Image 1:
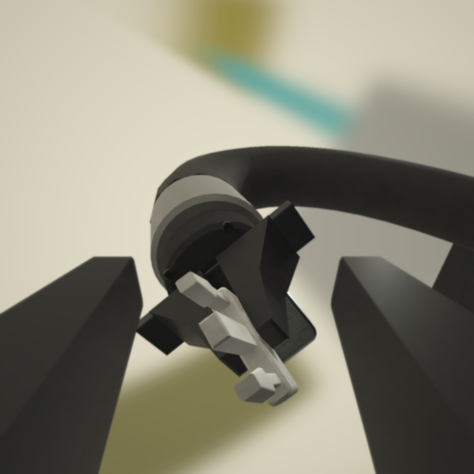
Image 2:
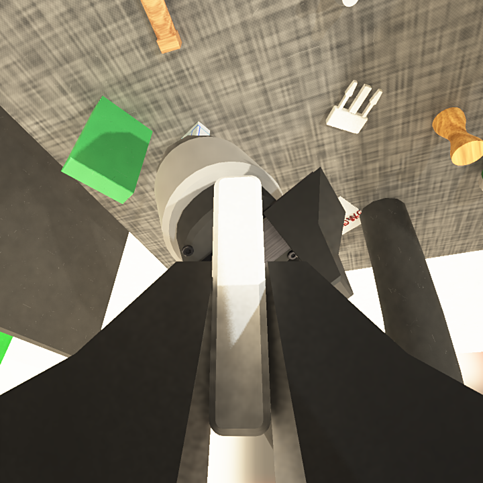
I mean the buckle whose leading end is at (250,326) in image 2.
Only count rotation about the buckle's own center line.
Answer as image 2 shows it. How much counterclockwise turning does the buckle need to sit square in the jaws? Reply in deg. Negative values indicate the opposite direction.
-0.7
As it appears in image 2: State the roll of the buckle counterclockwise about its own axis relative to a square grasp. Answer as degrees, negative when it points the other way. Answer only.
0.7
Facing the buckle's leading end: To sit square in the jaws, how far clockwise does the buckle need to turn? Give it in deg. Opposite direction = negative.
-0.7
